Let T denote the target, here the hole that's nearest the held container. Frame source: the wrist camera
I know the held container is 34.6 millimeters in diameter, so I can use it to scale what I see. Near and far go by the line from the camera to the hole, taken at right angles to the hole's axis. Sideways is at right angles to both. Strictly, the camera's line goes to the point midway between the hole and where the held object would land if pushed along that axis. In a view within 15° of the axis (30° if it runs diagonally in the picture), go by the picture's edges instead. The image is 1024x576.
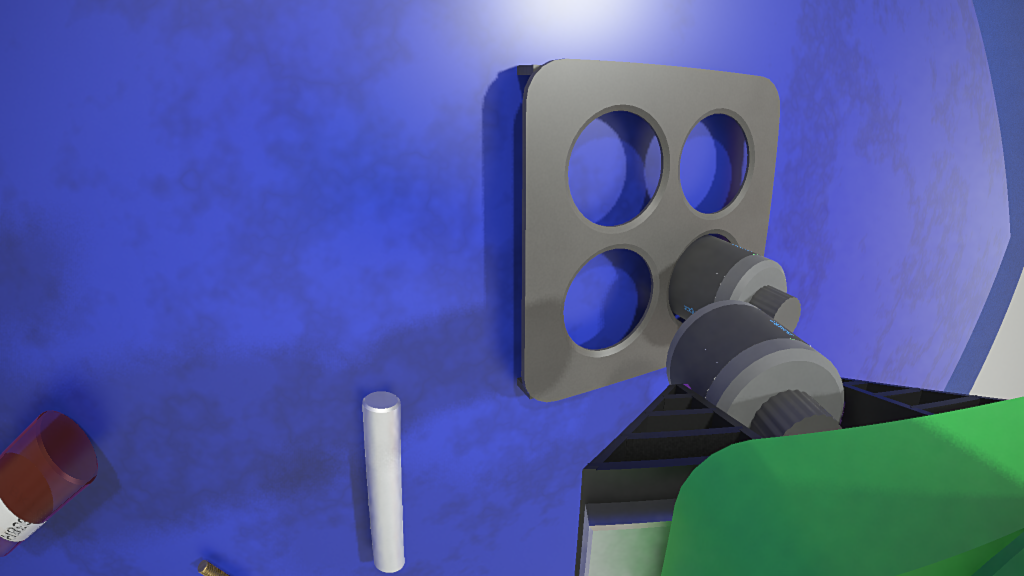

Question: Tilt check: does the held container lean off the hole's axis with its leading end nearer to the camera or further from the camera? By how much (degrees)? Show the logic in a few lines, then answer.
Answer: If it were straight, the held container would be seen about 56° from end-on
It's seen about 31° from end-on
Its tail end leans 56 - 31 = 25° nearer to the camera, so its leading end points further from the camera
Answer: Further, 25°
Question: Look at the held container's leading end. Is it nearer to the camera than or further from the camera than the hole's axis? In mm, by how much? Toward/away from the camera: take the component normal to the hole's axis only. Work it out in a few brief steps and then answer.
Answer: Leading end at [721, 356], hole at [612, 302]
Gap along the axis ≈ 47.8 mm
Pushed straight in, it lands at [624, 296]
Its miss has a component of 7.3 px further from the camera
Scale that way ≈ 2.08 px/mm
Offset = 7.3 / 2.08 = 3.5 mm
Answer: Further, 3.5 mm
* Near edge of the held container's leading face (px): [683, 327]
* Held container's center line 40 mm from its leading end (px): [780, 421]
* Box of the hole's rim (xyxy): [565, 249, 655, 351]
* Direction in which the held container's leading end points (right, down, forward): [0.01, -0.23, 0.97]
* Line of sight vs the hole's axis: 43°
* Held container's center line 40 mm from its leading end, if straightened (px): [829, 424]
